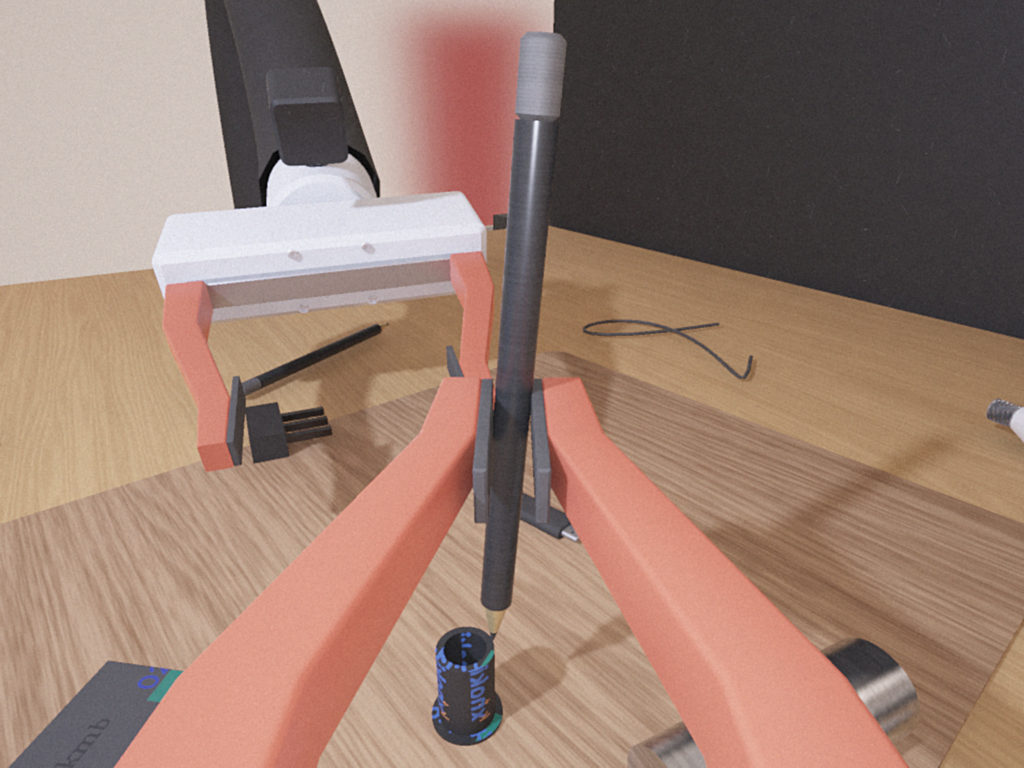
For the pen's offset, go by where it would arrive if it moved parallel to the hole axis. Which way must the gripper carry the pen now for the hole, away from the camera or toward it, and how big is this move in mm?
Toward the camera, 1.5 mm.

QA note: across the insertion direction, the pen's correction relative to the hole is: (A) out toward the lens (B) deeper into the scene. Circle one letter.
A

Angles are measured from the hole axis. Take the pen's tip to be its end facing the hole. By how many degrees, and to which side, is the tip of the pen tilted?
4° to the left

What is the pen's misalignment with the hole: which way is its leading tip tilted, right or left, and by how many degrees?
Left, 4 degrees

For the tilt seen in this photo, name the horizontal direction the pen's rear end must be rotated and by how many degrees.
Left, 4°

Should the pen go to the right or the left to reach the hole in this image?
The left
